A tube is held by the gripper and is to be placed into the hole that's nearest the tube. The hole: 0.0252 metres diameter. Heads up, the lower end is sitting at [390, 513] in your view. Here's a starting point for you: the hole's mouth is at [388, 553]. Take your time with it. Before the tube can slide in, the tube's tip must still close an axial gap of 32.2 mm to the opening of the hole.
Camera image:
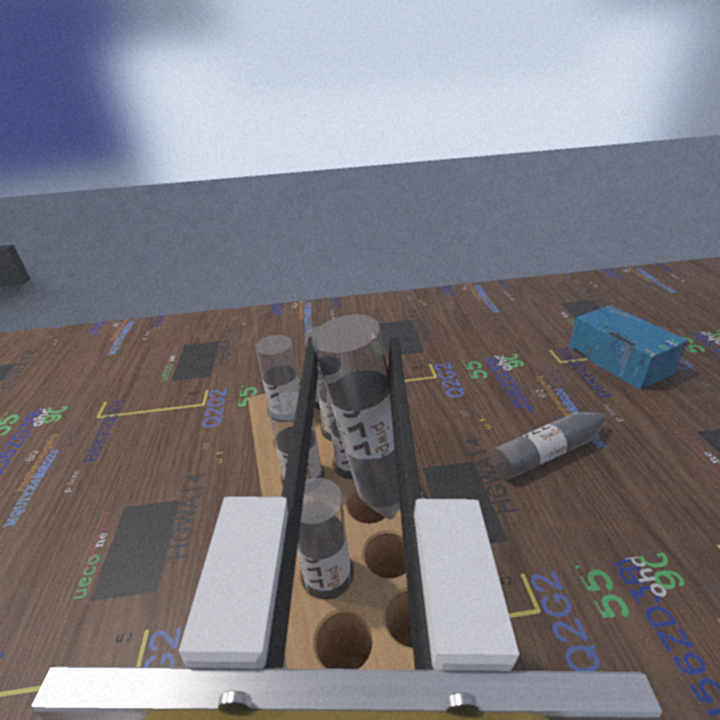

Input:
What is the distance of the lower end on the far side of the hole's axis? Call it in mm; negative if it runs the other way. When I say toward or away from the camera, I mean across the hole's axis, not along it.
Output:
0.0
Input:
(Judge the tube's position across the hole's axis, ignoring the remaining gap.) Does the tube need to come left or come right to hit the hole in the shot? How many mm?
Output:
Left, 1.4 mm
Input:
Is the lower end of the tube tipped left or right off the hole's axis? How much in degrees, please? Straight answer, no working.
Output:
Right, 8°
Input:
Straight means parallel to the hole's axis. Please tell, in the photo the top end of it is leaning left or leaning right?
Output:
left
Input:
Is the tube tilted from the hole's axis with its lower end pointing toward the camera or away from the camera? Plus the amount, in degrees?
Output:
Away, 1°
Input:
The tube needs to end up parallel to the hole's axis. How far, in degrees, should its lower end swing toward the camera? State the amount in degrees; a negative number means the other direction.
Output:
1
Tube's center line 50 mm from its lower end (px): [371, 439]
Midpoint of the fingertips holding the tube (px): [353, 356]
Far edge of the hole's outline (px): [388, 531]
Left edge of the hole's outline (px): [364, 553]
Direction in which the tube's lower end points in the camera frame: [0.19, 0.80, 0.56]
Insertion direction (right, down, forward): [0.06, 0.82, 0.57]
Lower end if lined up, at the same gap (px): [387, 513]
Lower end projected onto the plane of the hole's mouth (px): [391, 553]
